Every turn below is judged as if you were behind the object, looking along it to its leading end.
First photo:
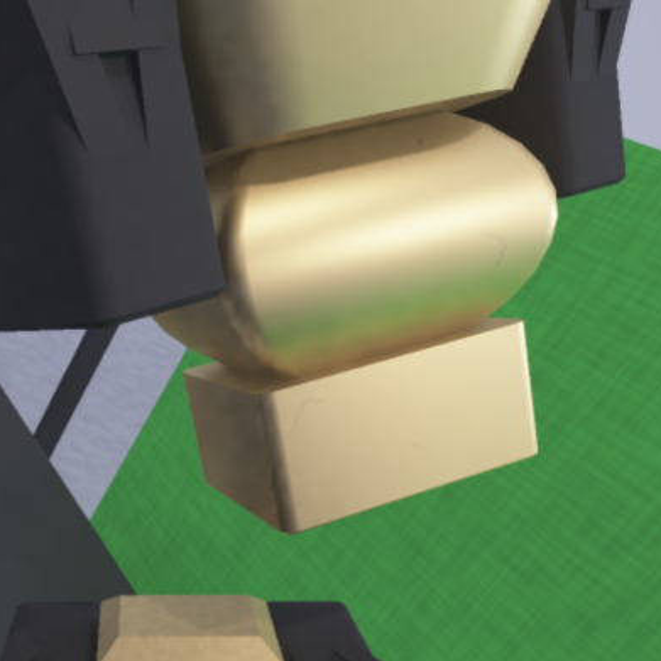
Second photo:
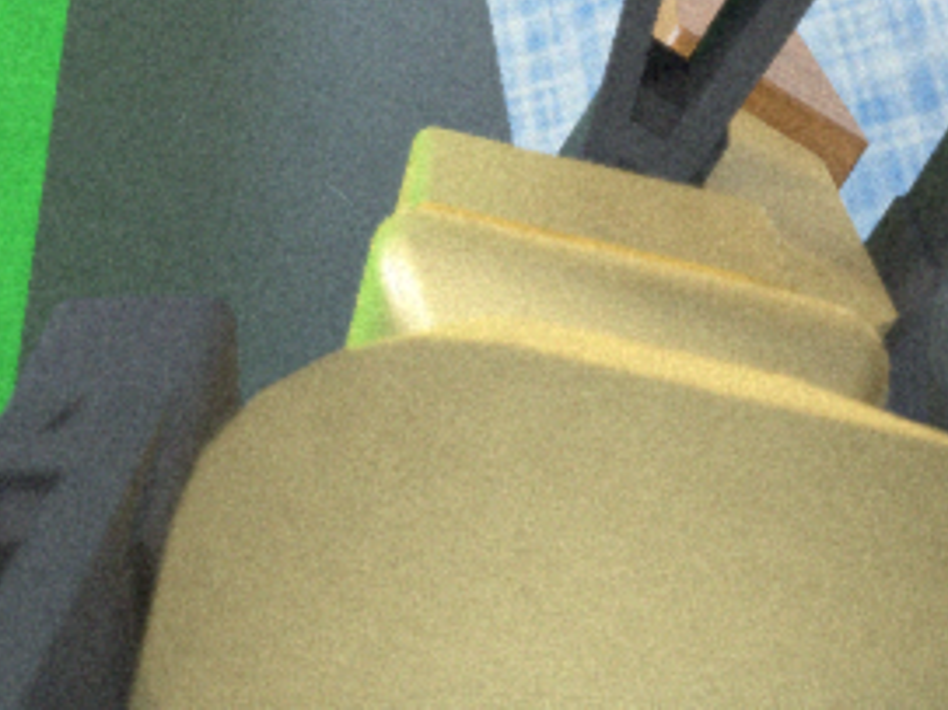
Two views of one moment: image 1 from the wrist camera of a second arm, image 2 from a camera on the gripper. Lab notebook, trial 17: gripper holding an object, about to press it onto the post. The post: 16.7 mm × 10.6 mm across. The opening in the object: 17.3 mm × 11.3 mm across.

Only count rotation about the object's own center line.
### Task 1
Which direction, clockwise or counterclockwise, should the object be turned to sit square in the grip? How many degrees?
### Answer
15.5 degrees counterclockwise
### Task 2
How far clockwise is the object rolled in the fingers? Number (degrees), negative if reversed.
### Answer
15.5
